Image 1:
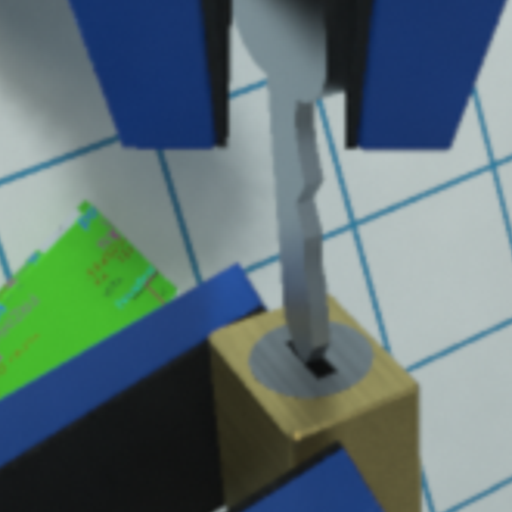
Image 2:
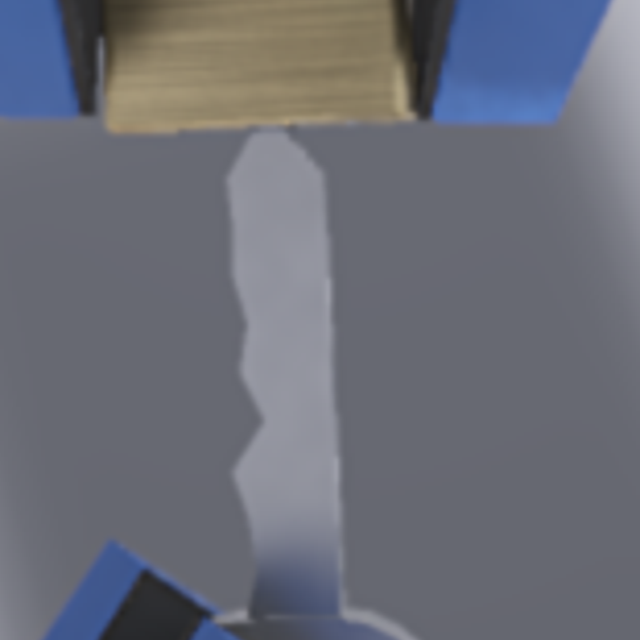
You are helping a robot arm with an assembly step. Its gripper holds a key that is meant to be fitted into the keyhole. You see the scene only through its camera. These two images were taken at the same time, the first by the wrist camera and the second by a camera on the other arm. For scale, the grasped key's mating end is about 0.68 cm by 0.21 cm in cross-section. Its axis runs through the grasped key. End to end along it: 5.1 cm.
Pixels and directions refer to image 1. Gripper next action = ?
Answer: It's lined up and straight, so push it straight in.
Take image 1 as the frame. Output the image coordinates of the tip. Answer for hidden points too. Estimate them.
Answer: (309, 354)
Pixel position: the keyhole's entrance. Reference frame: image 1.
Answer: (311, 357)
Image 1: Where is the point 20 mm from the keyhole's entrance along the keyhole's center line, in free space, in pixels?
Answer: (300, 189)
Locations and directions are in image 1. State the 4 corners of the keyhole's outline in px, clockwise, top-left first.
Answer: (284, 343), (304, 335), (338, 372), (317, 380)
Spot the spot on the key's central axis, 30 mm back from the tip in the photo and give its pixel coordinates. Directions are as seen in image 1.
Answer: (293, 93)
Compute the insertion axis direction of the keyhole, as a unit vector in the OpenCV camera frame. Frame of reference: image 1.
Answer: [0.05, 0.90, 0.44]
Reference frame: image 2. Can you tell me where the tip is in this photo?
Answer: (270, 131)
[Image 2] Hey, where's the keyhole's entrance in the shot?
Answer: (269, 126)
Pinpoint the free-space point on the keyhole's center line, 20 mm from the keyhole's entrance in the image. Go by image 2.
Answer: (282, 430)
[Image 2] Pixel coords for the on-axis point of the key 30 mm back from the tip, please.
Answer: (290, 592)
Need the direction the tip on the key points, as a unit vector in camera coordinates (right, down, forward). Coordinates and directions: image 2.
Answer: [-0.05, -0.99, 0.10]
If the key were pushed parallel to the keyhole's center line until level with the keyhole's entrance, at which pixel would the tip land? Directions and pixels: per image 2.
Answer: (270, 125)
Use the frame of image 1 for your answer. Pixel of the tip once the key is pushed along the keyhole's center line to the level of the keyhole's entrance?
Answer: (310, 357)
